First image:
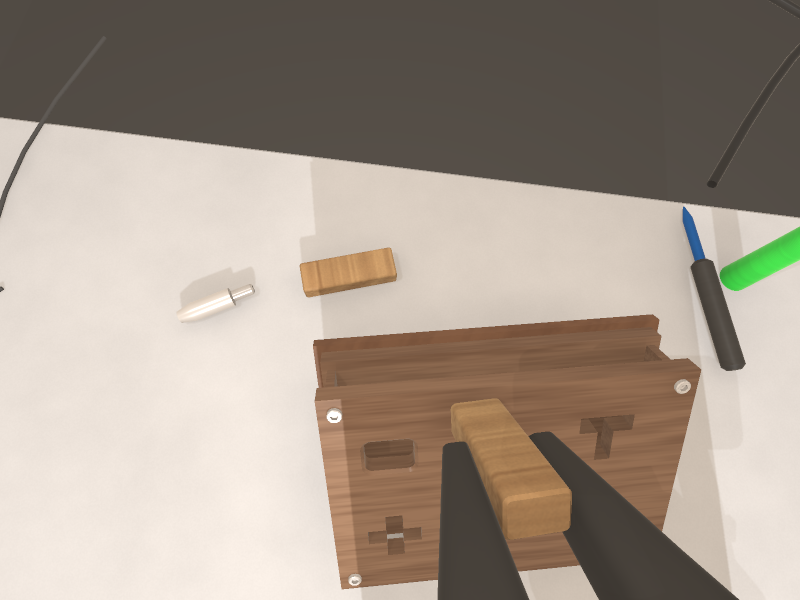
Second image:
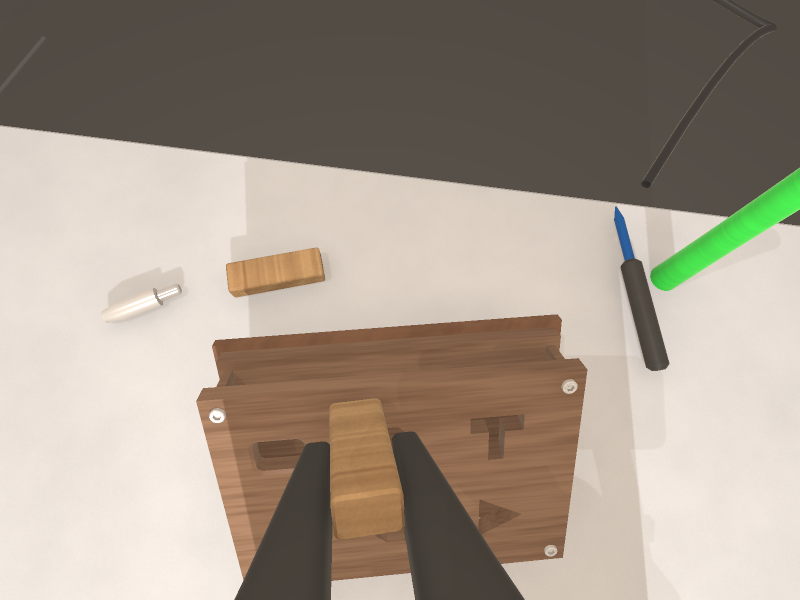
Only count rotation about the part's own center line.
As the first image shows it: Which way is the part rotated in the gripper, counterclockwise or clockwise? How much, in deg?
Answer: 0°
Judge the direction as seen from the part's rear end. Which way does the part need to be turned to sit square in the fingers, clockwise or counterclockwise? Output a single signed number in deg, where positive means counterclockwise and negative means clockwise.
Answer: 0
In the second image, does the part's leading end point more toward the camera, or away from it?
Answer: Away
